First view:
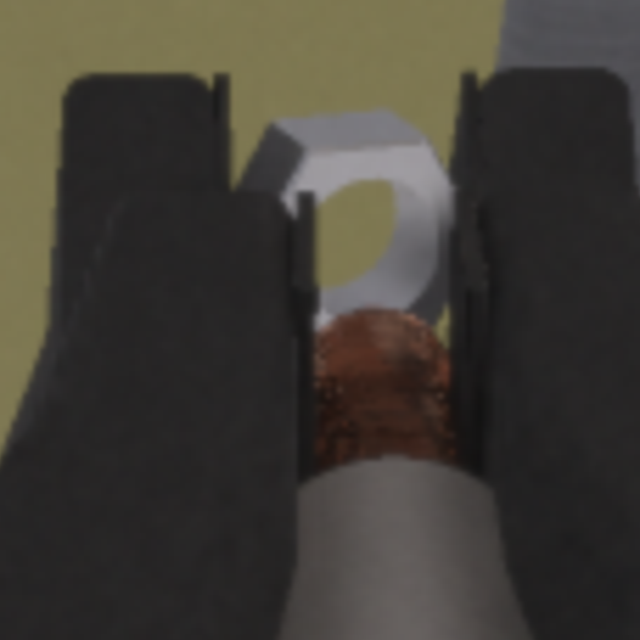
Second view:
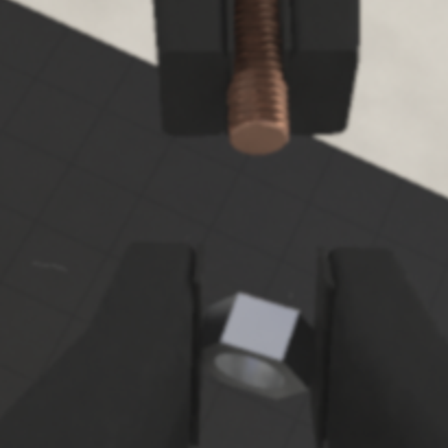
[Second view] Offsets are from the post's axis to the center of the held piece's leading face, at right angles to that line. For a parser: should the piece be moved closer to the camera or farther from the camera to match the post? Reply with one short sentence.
It should be moved farther from the camera.
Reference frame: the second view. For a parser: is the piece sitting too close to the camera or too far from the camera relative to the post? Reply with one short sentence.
It is too close to the camera.
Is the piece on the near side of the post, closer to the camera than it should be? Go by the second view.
Yes
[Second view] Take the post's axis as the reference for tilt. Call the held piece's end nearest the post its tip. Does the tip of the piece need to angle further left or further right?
Further left
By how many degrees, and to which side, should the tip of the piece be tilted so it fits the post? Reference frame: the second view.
19.4° to the left
